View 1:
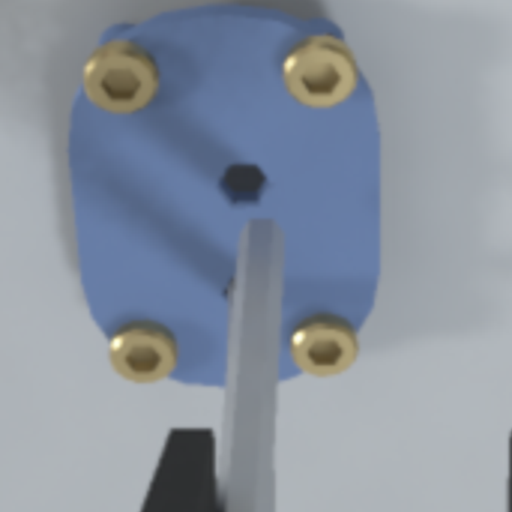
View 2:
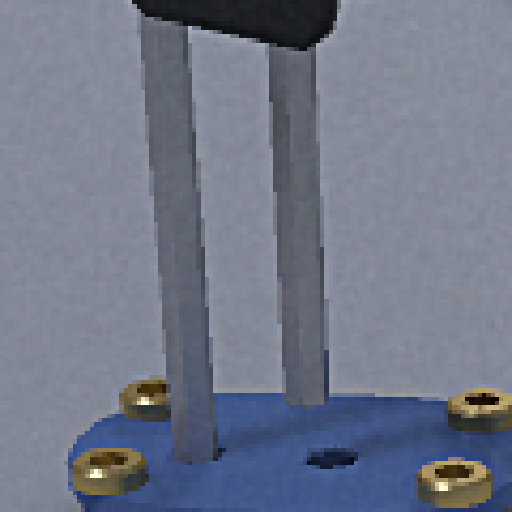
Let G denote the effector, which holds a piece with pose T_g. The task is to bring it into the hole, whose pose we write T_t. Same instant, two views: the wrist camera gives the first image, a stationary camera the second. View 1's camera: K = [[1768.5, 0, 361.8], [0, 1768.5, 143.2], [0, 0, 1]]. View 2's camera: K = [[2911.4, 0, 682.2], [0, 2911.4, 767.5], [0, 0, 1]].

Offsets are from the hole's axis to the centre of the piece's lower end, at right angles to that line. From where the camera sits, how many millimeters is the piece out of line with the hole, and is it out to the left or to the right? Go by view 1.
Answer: 1.6 mm, to the right
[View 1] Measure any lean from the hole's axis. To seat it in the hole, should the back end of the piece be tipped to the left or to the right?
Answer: right
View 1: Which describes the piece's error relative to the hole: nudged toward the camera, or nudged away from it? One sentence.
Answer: It's nudged away from the camera.
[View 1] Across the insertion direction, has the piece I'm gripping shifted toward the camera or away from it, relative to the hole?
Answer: It has shifted away from the camera.
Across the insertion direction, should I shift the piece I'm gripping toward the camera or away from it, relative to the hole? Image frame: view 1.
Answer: I should shift it toward the camera.
